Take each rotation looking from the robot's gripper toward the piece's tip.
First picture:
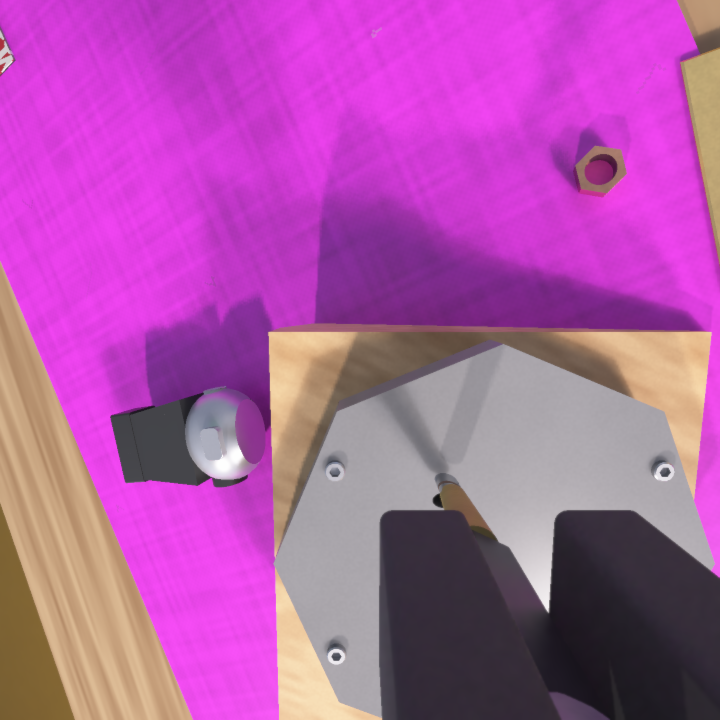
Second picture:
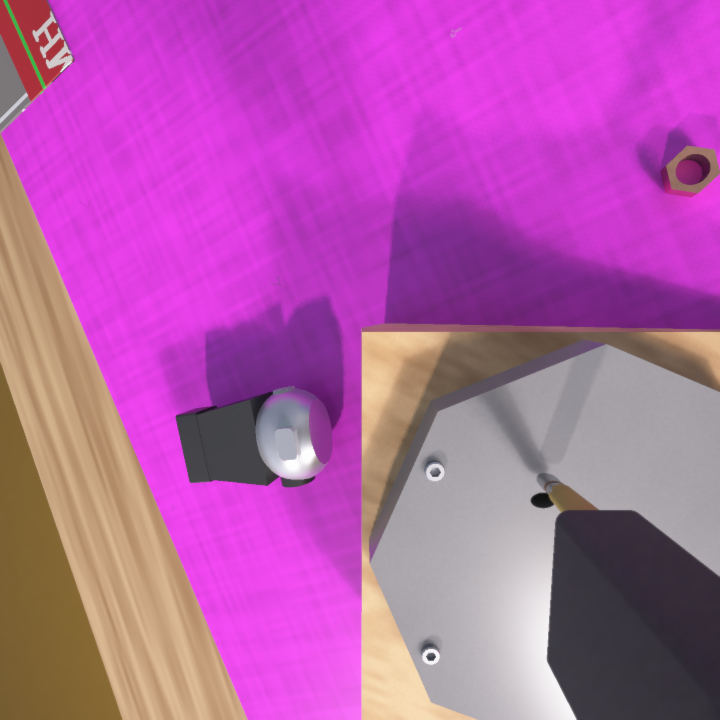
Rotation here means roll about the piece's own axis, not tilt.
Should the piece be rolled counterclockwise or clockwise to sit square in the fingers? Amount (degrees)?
counterclockwise, 26°

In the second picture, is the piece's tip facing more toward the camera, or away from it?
away

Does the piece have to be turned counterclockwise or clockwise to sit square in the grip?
counterclockwise

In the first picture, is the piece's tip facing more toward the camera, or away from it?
away
